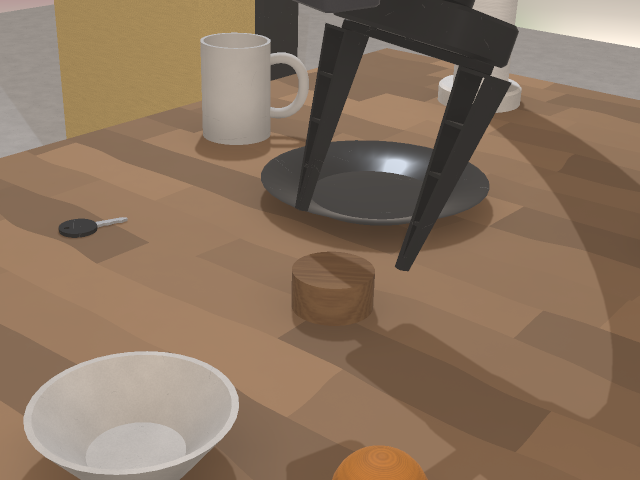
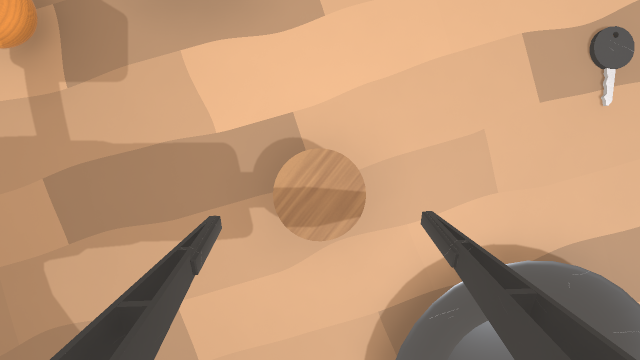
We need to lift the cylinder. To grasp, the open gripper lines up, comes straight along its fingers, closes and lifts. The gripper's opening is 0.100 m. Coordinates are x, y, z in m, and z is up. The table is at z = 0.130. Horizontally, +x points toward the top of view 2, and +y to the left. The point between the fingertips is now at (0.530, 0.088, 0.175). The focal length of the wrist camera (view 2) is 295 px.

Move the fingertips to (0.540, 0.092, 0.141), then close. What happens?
It's held firmly, and lifts cleanly.

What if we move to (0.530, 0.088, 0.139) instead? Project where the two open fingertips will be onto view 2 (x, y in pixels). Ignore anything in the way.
(238, 212) and (399, 208)

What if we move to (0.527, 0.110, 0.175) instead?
(177, 226) and (378, 222)

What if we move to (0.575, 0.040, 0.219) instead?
(320, 112) and (597, 110)

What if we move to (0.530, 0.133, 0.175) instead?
(128, 222) and (332, 218)

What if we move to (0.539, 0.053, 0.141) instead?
(295, 197) and (455, 194)

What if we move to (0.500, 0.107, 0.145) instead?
(204, 263) and (370, 258)

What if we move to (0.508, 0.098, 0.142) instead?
(220, 248) and (383, 244)
